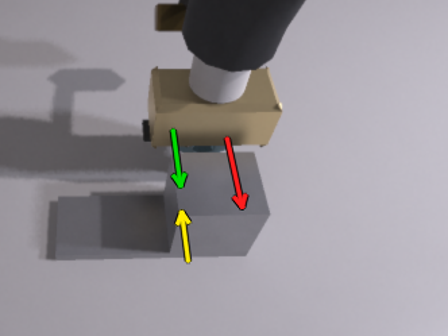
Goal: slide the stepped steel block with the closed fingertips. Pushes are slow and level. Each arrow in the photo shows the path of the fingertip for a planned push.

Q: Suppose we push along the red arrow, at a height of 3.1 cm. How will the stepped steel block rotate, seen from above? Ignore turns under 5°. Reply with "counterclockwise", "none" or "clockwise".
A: clockwise
